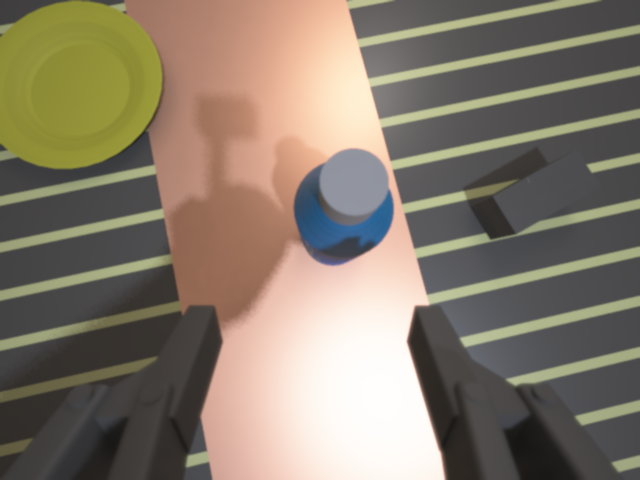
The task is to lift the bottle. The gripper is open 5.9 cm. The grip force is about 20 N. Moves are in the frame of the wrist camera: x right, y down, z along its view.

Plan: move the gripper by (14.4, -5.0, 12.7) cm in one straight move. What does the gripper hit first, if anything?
Nothing
